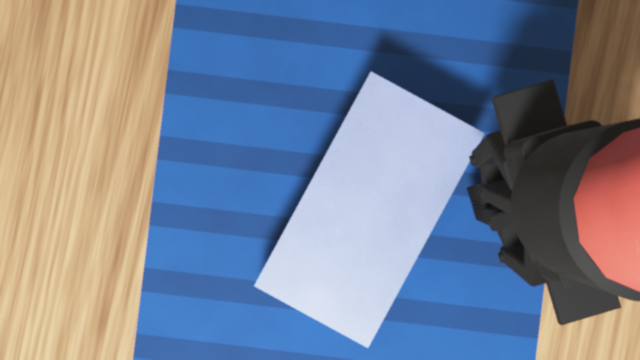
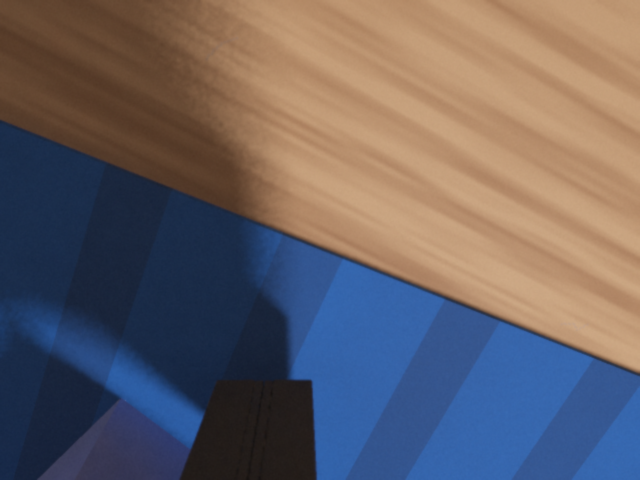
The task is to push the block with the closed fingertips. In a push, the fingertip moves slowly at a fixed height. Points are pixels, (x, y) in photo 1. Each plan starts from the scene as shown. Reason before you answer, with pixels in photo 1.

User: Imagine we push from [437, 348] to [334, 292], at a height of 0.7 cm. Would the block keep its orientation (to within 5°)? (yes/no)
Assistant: Center of mass: [367, 208]
Looking along the push, its line passes 4.4 cm left of the center of mass.
Pushing on the left turns it clockwise.
Answer: no

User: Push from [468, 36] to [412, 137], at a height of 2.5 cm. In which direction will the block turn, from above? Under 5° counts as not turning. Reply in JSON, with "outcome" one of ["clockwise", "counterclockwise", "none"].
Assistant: Center of mass: [367, 208]
Looking along the push, its line passes 0.3 cm left of the center of mass.
That leaves almost no lever to turn it.
Answer: {"outcome": "none"}
